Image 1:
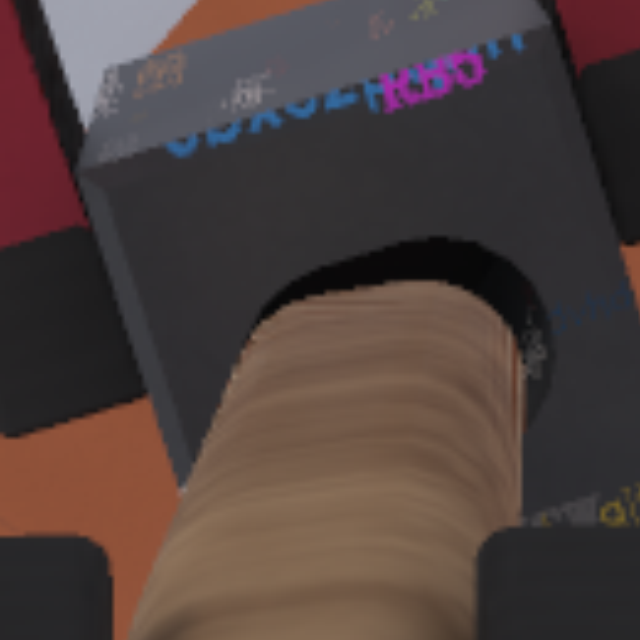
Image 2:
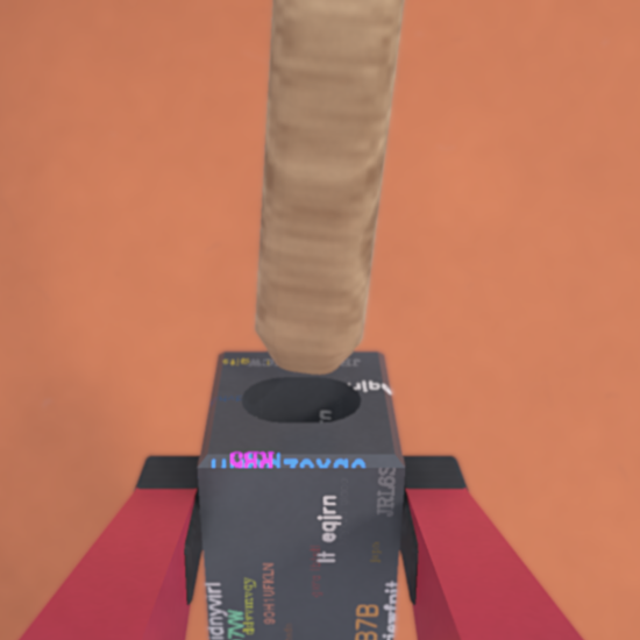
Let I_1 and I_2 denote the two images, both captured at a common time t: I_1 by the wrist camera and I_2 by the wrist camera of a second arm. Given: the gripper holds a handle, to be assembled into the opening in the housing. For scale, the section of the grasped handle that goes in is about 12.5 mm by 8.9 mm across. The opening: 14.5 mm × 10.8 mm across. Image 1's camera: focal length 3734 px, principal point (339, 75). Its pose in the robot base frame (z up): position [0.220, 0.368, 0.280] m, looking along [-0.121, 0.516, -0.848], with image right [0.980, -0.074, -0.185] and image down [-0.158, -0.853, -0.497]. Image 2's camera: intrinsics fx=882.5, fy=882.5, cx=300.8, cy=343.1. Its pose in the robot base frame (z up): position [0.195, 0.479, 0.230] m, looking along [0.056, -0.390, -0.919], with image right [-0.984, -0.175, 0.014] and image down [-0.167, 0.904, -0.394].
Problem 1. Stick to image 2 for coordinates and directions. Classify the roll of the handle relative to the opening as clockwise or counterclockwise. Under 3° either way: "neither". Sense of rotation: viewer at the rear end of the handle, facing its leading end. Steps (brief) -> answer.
Across its leading end, its midline runs from (274, 357) to (337, 365)
Matched to the opening, that would run from (273, 359) to (338, 363)
So it's rolled about 8° clockwise
Answer: clockwise

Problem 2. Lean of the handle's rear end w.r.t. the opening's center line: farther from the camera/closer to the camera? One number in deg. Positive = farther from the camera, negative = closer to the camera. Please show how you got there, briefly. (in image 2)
Leading end at (305, 361)
30 mm back along its center line: (329, 102)
If it were straight, that would be at (306, 99)
The difference has a component of 1.9 px closer to the camera
At about 2.12 px/mm, that's 1.9 / 2.12 = 0.9 mm
Its rear end leans asin(0.9 / 30) = 2° that way, so its leading end points farther from the camera
Answer: -2

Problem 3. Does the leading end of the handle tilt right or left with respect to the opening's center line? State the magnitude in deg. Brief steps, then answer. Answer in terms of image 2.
Leading end at (305, 361)
30 mm back along its center line: (329, 102)
If it were straight, that would be at (306, 99)
The difference has a component of 22.2 px right
At about 9.95 px/mm, that's 22.2 / 9.95 = 2.2 mm
Its rear end leans asin(2.2 / 30) = 4° that way, so its leading end points left
Answer: left, 4°

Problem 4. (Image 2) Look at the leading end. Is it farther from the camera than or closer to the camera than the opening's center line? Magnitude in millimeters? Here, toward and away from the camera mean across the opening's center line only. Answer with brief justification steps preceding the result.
Image 2: leading end at (305, 361), opening at (301, 399)
Image 1: leading end at (382, 370), opening at (397, 366)
Let g be the gap along the axis, d the offset away from image 2's camera, and s the offset to the right in image 2
s ≈ 0.5 mm
In image 2 it looks 4.4 mm out along the axis: 0.86 g + 0.51 d = 4.4
In image 1 it looks 0.1 mm out along the axis: 0.21 g + 0.97 d + 0.11 s = 0.1
Solving: g = 5.8 mm, d = -1.2 mm
Answer: closer, 1.2 mm

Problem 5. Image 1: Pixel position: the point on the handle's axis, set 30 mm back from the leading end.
(345, 541)

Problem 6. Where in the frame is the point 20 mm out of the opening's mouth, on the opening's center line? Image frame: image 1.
(417, 471)

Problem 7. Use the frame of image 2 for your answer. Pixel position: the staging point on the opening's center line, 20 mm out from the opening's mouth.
(301, 243)

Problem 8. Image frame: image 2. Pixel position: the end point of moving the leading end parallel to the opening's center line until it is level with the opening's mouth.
(305, 404)

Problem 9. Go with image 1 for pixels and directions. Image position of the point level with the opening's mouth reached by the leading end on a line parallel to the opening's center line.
(377, 343)

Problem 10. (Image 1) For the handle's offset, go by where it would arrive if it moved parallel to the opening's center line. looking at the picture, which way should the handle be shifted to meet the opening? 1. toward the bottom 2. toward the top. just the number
1
